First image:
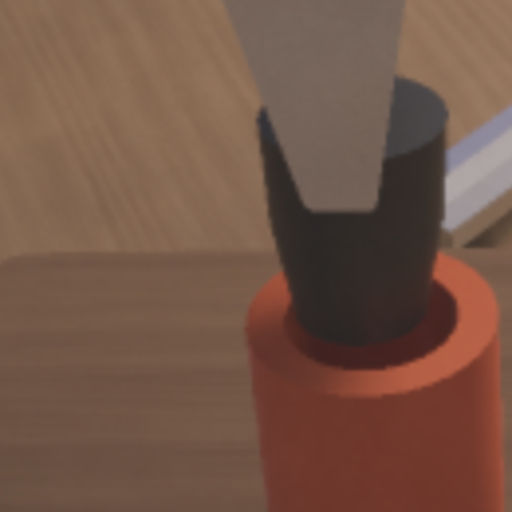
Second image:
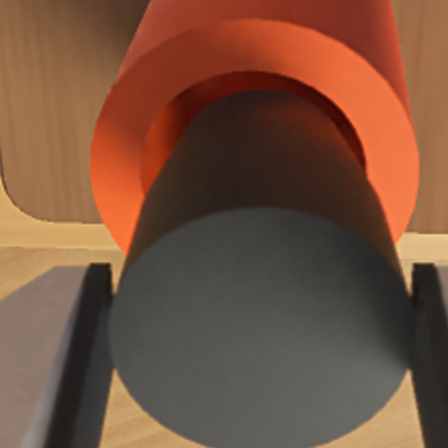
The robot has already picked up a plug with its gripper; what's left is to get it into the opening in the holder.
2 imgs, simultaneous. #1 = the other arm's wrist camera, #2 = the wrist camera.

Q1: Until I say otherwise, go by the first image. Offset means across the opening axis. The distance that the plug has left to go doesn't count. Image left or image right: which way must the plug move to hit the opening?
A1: Image right
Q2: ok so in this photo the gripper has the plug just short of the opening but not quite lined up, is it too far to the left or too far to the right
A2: too far to the left
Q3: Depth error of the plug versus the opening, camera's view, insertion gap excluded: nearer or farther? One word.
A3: farther
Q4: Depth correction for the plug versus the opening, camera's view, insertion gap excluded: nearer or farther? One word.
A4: nearer
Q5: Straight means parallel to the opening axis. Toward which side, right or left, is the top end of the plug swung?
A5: right
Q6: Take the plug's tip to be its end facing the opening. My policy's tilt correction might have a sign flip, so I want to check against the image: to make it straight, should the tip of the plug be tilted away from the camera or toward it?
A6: The tip should be tilted away from the camera.
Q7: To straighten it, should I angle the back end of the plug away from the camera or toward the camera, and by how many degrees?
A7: Toward the camera, 3 degrees
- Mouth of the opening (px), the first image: (371, 316)
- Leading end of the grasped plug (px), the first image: (361, 308)
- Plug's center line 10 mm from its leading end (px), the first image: (358, 242)
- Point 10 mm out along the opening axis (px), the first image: (366, 252)
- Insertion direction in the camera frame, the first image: [0.06, 0.80, 0.59]
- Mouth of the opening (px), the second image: (253, 178)
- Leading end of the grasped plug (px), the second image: (261, 169)
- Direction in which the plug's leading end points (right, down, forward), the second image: [0.00, -0.53, 0.85]
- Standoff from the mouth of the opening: 1 mm
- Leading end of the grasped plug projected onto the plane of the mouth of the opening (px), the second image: (262, 166)
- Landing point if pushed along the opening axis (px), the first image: (361, 312)
